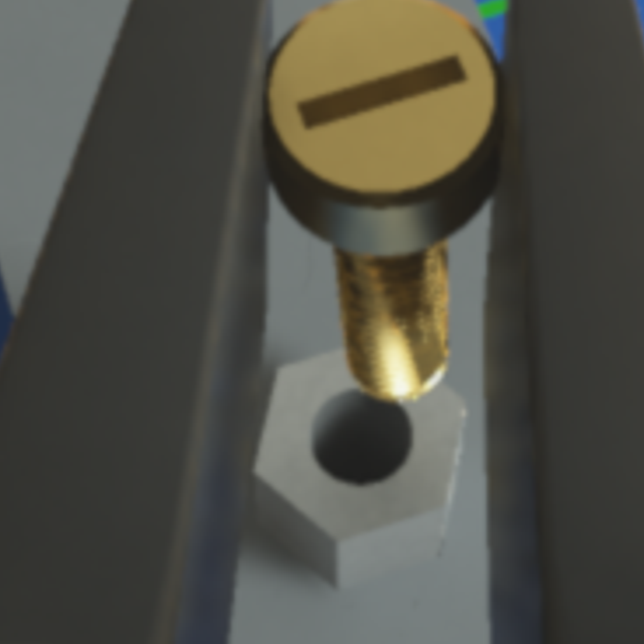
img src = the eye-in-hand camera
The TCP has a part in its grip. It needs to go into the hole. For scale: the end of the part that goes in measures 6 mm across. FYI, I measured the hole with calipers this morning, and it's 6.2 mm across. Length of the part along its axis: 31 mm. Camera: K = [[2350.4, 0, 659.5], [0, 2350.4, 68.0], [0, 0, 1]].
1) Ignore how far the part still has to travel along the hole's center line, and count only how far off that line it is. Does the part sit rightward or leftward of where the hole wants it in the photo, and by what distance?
Rightward, 1.8 mm
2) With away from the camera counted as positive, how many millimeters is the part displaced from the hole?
1.7 mm
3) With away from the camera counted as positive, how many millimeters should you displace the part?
-1.7 mm
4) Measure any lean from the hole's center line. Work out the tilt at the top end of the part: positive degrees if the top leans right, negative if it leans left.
-3°
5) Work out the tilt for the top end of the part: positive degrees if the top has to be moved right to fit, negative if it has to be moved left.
+3°
